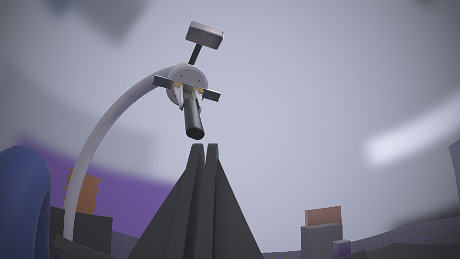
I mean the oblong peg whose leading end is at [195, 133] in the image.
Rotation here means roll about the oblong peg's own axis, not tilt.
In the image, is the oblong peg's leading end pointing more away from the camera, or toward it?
Toward
